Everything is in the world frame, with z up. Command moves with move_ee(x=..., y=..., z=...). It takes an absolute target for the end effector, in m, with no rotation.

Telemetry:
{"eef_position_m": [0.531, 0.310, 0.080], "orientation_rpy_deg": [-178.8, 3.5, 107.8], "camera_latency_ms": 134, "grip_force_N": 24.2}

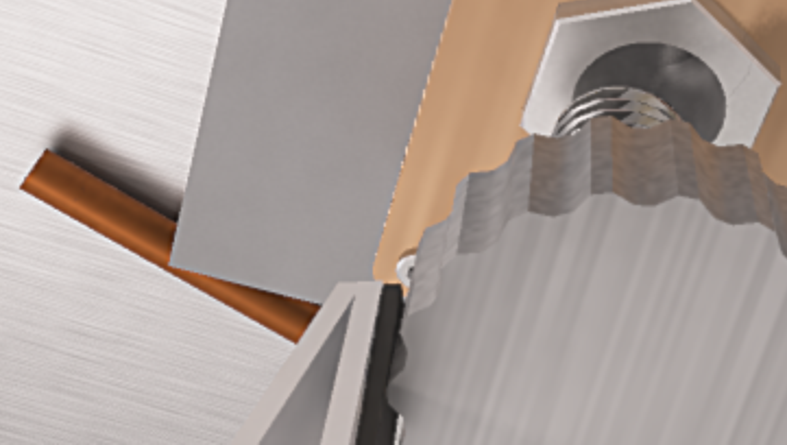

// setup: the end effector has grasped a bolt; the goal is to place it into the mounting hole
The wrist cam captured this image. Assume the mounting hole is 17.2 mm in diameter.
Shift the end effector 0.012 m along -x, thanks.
move_ee(x=0.519, y=0.310, z=0.080)

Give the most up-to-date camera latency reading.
134 ms

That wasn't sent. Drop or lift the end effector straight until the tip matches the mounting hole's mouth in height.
move_ee(x=0.531, y=0.310, z=0.074)
